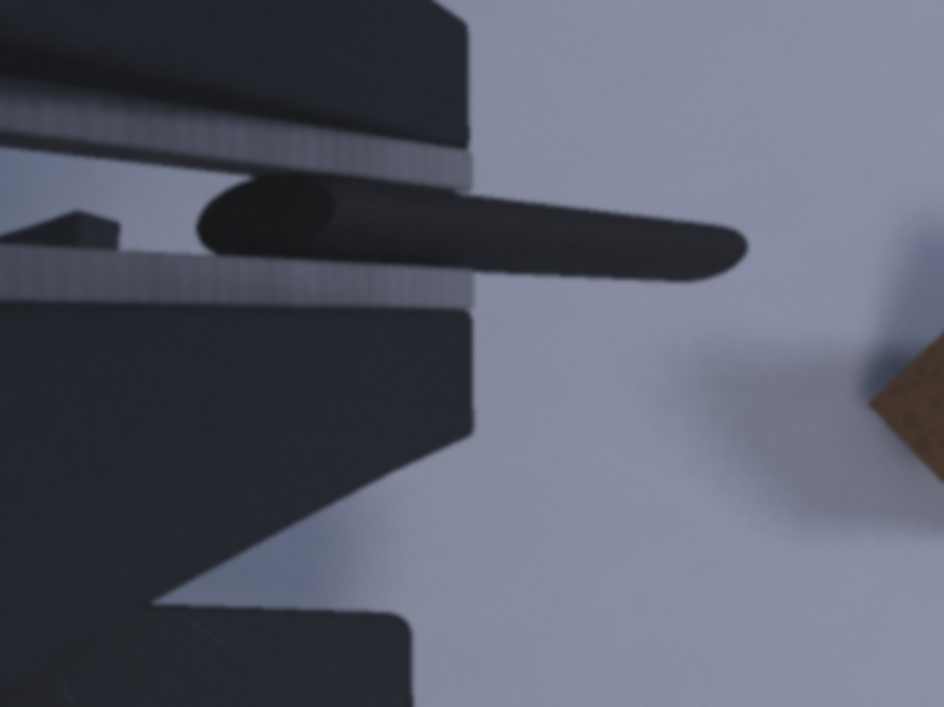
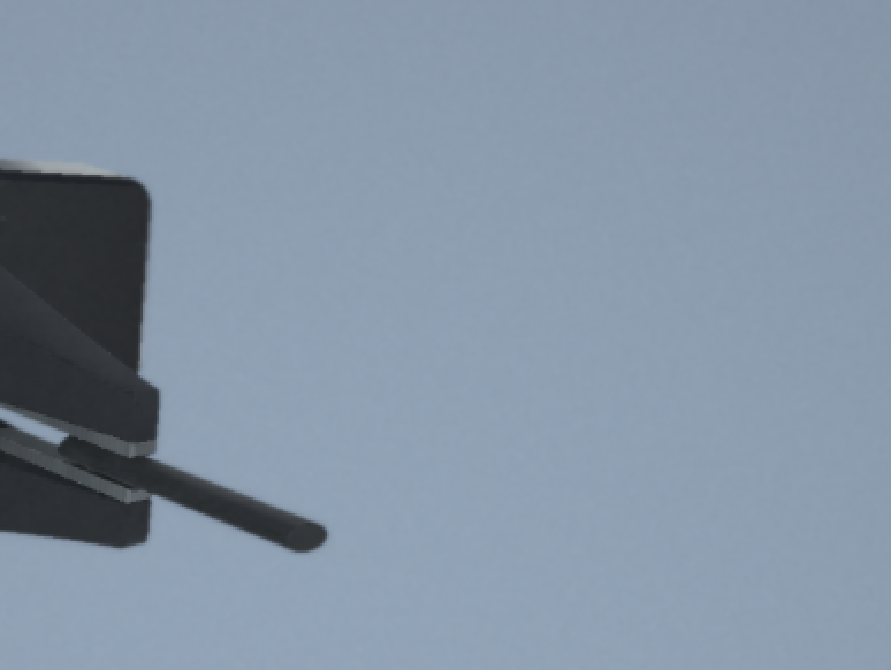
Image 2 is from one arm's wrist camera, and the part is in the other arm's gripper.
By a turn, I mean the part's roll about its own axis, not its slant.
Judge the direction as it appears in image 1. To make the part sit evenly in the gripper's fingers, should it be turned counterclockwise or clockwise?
clockwise
